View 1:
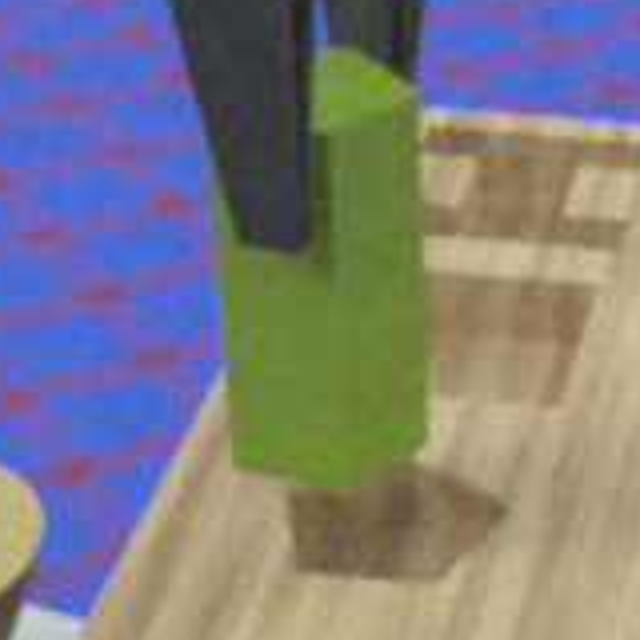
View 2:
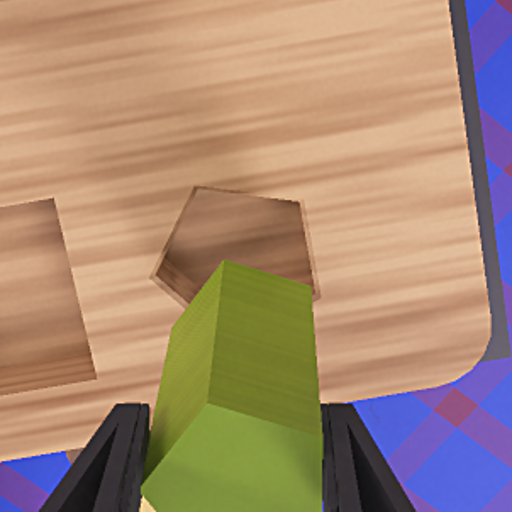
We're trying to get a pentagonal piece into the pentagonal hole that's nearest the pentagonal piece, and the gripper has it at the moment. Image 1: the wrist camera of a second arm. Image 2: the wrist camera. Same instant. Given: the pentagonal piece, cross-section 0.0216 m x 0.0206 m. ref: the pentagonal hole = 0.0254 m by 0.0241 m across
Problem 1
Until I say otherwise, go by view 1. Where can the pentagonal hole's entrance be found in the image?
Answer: (387, 518)
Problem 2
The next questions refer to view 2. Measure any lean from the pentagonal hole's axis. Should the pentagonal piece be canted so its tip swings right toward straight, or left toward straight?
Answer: Left
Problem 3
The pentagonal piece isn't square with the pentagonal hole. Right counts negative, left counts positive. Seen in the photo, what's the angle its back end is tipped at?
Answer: 2°
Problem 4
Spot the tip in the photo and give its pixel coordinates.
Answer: (248, 327)
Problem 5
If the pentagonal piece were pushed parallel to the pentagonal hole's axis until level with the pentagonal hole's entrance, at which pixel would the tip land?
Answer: (247, 298)
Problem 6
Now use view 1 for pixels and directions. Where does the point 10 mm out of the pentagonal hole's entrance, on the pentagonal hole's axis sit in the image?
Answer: (381, 445)
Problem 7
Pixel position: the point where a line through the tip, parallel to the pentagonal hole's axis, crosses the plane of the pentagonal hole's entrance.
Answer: (332, 514)
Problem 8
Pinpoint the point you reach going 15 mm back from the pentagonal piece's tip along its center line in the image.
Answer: (318, 321)
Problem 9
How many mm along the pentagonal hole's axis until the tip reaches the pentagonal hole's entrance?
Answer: 10.1 mm
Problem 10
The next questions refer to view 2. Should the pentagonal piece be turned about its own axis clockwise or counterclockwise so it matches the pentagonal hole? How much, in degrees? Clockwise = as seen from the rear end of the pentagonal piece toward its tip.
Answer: 10 deg counterclockwise
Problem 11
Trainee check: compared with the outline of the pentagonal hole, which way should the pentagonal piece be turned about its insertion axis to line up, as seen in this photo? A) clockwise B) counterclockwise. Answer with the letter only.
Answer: B
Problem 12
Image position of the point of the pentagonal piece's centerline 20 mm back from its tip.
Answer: (244, 394)
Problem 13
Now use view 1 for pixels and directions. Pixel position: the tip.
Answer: (325, 440)
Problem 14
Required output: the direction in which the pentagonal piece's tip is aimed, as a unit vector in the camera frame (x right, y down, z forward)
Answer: [-0.08, 0.81, 0.58]
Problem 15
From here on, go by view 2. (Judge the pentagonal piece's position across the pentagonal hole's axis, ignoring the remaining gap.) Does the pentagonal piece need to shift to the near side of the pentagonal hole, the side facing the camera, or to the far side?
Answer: near
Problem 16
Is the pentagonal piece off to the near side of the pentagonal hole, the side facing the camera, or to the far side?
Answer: far
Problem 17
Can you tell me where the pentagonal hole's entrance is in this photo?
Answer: (239, 262)
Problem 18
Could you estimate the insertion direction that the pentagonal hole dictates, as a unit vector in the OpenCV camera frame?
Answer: [-0.03, -0.26, 0.97]
